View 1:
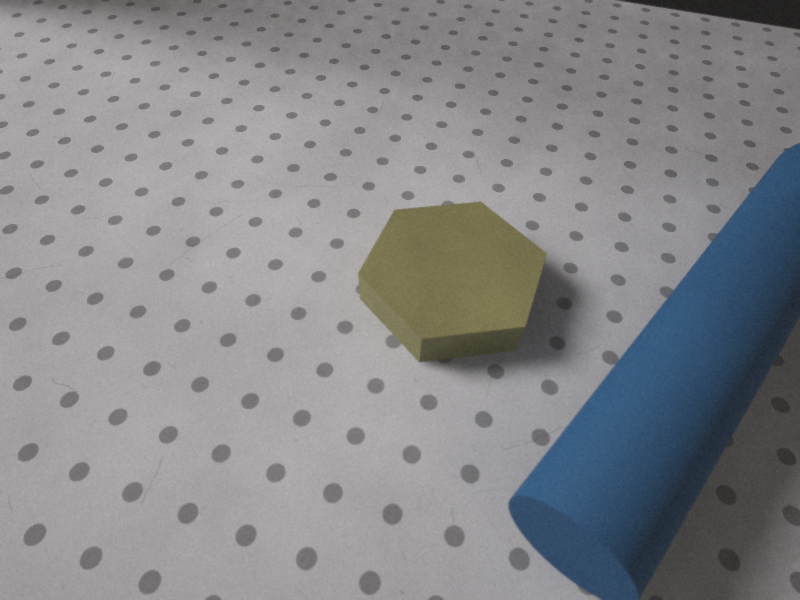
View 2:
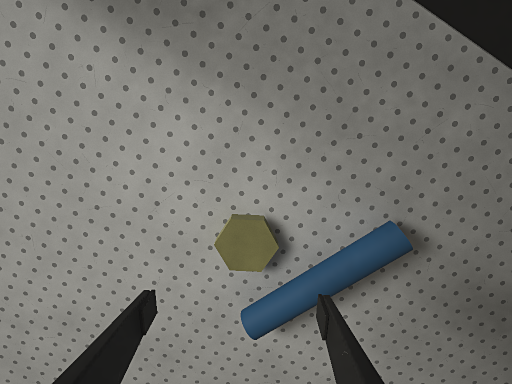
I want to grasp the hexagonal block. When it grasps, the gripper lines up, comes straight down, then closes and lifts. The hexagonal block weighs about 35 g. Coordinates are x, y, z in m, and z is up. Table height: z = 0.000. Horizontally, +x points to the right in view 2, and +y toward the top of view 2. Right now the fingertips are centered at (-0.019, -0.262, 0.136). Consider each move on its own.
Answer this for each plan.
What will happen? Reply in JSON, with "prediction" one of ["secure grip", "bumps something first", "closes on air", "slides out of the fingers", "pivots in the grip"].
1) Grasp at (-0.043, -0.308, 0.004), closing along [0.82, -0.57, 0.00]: {"prediction": "slides out of the fingers"}
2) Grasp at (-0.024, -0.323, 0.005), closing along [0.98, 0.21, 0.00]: {"prediction": "slides out of the fingers"}
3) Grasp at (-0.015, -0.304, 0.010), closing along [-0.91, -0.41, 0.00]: {"prediction": "secure grip"}
